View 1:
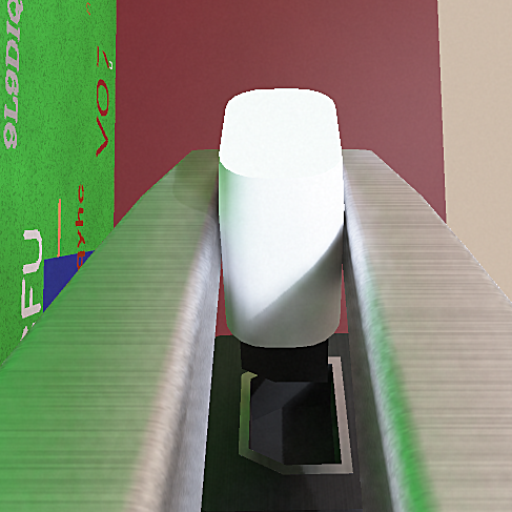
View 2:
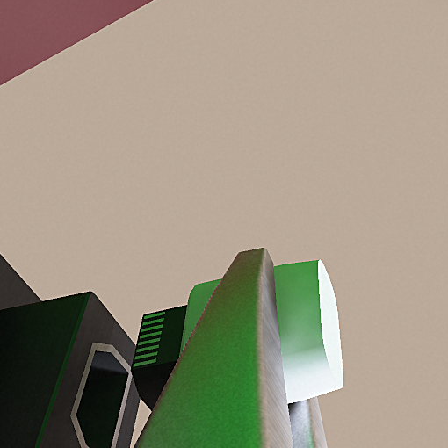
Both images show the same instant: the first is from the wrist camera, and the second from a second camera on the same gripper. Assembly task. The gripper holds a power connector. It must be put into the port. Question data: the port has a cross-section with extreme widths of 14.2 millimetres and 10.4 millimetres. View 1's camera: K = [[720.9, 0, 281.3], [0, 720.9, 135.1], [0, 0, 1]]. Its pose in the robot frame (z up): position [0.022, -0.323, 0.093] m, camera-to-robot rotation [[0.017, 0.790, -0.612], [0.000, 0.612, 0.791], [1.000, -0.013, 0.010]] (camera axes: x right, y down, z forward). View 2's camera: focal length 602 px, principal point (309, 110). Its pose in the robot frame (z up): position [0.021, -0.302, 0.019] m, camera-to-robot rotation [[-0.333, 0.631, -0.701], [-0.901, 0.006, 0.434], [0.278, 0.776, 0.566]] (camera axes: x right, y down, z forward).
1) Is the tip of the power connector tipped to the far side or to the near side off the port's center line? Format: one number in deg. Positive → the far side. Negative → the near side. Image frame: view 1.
-1

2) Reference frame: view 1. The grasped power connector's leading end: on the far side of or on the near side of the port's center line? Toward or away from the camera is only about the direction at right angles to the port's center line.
far side

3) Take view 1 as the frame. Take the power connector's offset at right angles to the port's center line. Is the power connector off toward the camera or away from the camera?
away from the camera

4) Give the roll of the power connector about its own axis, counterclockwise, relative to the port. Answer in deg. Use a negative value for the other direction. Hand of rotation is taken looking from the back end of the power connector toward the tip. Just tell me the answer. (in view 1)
-1
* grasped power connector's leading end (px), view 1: (283, 339)
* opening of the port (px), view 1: (293, 411)
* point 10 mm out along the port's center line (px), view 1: (293, 352)
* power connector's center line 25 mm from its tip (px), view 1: (281, 161)
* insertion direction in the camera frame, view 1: [0.01, 0.86, 0.51]
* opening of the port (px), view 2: (102, 399)
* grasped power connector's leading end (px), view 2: (149, 359)
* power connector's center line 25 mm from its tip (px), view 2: (305, 325)
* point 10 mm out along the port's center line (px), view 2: (164, 388)
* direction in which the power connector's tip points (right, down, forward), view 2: [-0.96, 0.25, 0.13]
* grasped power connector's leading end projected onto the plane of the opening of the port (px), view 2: (107, 367)
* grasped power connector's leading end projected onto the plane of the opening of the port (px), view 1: (284, 380)

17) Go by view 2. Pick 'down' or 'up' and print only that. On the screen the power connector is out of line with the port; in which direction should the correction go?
down

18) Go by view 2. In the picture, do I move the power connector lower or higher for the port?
Move it lower in the picture.

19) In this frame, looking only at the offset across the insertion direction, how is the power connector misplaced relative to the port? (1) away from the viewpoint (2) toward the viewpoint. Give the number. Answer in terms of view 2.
1

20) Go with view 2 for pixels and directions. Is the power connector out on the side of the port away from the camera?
Yes
